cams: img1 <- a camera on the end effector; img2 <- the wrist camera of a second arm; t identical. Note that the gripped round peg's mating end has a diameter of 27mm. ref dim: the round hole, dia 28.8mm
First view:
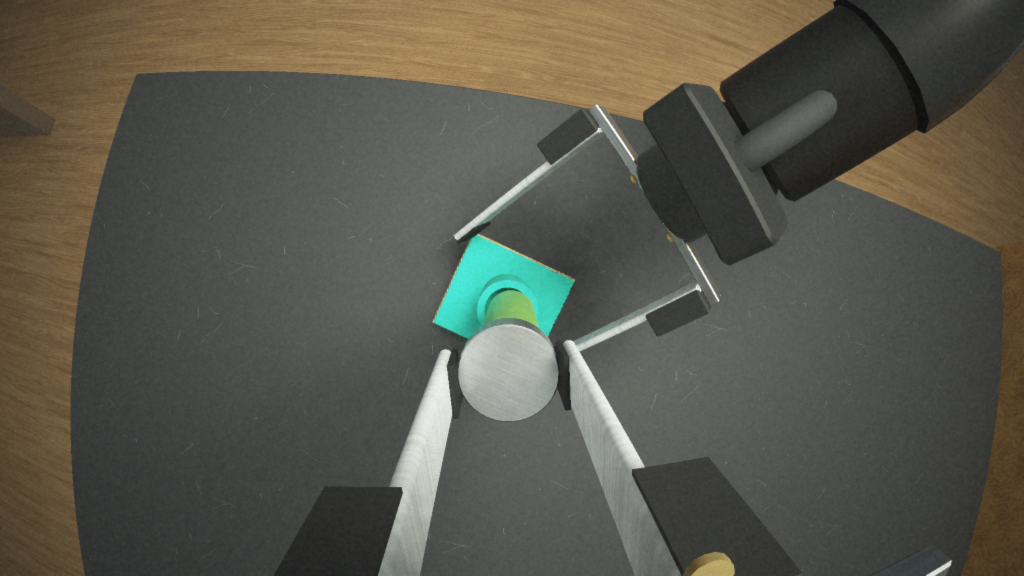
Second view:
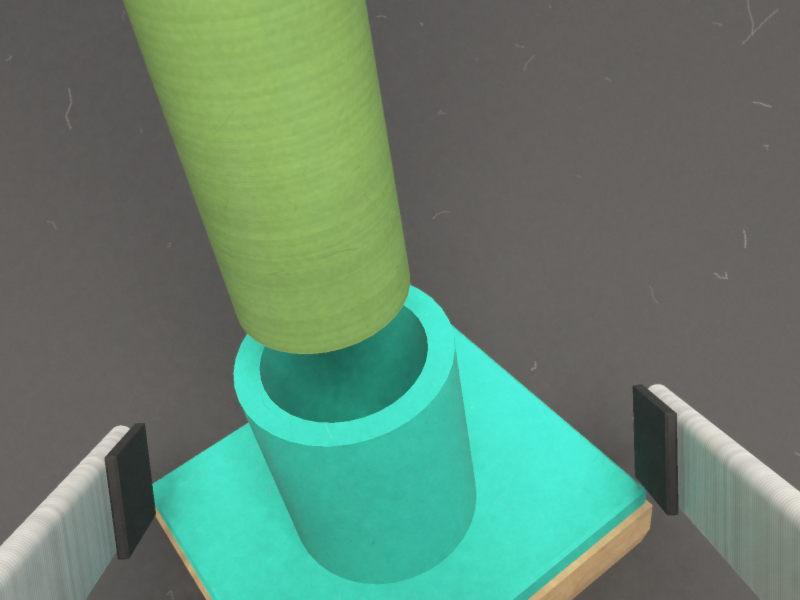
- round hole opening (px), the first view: [507, 310]
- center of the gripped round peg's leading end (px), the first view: [511, 313]
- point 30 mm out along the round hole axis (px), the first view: [508, 319]
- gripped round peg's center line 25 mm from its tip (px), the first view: [510, 321]
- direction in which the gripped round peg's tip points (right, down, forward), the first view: [0.01, -0.12, 0.99]
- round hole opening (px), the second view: [343, 353]
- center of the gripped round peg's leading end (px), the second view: [322, 289]
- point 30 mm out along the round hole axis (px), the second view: [304, 216]
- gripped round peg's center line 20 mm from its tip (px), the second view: [294, 182]
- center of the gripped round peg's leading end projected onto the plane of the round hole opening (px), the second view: [343, 362]
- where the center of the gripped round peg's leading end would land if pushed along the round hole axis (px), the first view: [510, 308]

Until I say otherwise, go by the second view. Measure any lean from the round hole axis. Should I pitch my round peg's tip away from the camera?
Yes.

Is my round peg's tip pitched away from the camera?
No.

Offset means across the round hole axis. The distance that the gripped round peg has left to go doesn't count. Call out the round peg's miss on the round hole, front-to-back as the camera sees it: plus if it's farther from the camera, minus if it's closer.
-2.0 mm

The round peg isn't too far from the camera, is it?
No, it isn't.

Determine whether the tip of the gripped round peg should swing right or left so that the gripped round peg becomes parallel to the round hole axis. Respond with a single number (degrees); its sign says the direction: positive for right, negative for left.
1

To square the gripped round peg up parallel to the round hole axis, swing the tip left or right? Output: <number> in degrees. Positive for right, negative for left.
1

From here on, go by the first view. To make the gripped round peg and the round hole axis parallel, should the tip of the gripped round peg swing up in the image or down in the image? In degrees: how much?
0°
